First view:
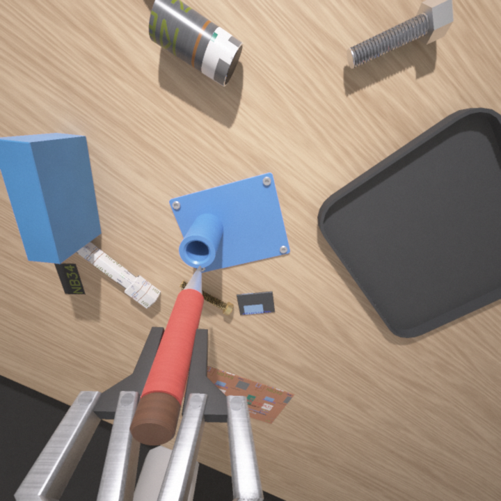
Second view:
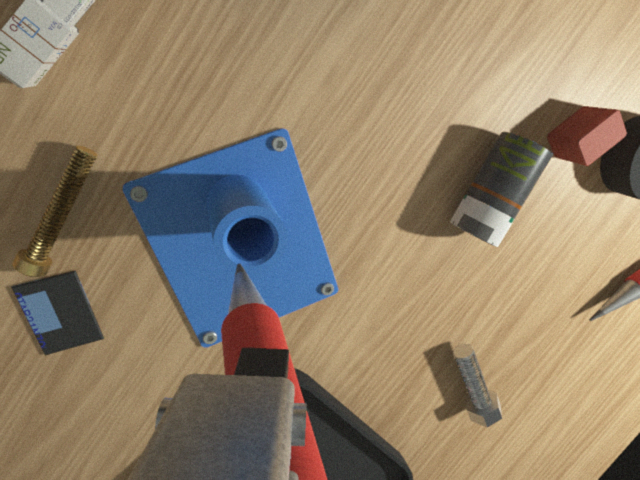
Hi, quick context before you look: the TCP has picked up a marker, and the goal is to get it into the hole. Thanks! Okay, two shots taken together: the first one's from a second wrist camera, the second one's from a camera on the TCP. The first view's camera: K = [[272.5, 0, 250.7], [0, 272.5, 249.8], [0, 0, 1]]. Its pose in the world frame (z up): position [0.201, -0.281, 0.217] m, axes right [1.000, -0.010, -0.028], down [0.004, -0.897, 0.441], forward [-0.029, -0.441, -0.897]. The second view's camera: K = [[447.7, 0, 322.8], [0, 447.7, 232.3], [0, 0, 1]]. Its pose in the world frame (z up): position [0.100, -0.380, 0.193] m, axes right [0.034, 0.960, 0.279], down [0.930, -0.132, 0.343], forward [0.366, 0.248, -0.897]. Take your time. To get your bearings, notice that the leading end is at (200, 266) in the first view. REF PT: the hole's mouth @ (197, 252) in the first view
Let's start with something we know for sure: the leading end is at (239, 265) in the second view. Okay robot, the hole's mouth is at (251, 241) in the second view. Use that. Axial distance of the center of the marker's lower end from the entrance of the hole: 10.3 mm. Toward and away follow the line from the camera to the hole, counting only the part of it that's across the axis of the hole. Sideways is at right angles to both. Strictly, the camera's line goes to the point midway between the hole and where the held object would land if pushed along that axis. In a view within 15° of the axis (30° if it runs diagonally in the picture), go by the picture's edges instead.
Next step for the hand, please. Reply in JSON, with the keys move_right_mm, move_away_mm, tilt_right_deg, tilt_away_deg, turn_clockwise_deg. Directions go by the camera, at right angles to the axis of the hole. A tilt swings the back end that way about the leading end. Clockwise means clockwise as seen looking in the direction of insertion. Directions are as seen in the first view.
{"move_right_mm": -5.7, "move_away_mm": -3.6, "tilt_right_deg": -3, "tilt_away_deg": 0, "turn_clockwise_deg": 0}

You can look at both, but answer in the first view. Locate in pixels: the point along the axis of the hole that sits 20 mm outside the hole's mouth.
(190, 266)

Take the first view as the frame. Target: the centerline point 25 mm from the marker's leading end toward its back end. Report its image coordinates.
(193, 288)

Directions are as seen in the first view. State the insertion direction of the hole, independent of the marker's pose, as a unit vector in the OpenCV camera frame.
[0.03, -0.44, 0.90]

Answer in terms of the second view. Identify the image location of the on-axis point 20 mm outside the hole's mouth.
(260, 264)

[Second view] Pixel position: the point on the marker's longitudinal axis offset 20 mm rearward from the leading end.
(245, 297)

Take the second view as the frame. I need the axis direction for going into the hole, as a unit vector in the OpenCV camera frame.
[-0.28, -0.34, 0.90]

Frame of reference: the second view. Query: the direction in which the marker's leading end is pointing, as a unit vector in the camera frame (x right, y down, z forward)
[-0.25, -0.39, 0.89]

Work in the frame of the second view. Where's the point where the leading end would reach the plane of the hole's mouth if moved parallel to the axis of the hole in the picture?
(235, 253)

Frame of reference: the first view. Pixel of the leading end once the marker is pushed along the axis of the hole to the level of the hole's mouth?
(203, 259)

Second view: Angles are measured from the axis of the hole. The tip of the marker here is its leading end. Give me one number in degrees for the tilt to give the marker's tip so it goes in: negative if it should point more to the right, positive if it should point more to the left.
+2.0°

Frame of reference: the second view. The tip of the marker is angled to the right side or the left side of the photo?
It is angled to the right side.
